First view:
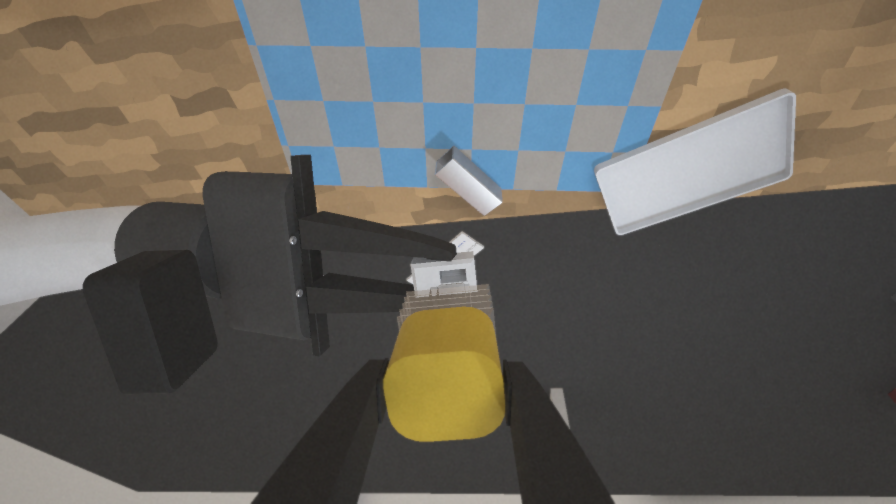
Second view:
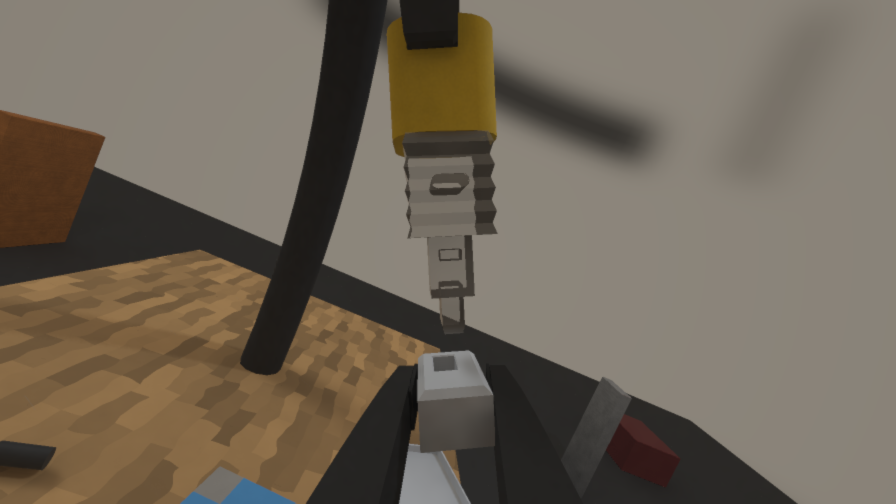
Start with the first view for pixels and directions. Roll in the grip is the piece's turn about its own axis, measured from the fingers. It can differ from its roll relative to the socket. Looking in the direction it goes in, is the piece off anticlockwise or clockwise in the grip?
anticlockwise

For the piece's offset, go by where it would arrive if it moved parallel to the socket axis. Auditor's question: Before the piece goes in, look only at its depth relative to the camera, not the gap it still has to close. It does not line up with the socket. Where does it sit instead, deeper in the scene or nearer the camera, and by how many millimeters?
Deeper in the scene, 3.0 mm

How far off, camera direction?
3.0 mm too far from the camera.
